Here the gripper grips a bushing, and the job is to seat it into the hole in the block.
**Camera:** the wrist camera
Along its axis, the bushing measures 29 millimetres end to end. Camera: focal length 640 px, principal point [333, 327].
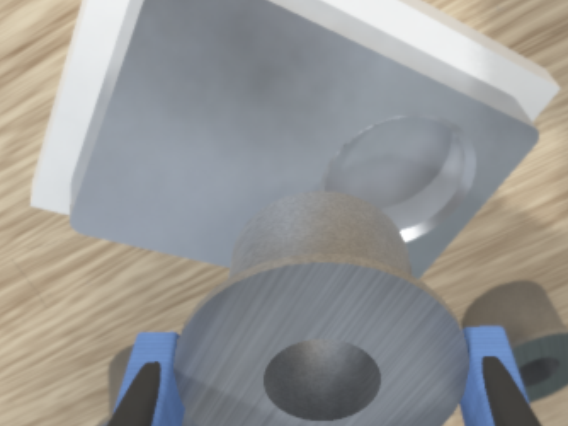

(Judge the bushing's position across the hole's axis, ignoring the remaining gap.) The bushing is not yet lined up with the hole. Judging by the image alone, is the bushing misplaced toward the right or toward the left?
Toward the left
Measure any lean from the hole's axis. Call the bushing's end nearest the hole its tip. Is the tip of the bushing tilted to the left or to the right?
The tip is tilted to the right.
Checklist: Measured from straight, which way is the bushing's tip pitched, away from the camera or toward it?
The tip is pitched 14° away from the camera.
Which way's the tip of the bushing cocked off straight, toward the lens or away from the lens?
Away
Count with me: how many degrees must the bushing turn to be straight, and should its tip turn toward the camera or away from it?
14 degrees, toward the camera.
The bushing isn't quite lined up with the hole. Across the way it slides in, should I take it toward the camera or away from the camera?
away
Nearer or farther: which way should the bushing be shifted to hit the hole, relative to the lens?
Farther
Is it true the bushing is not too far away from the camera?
Yes
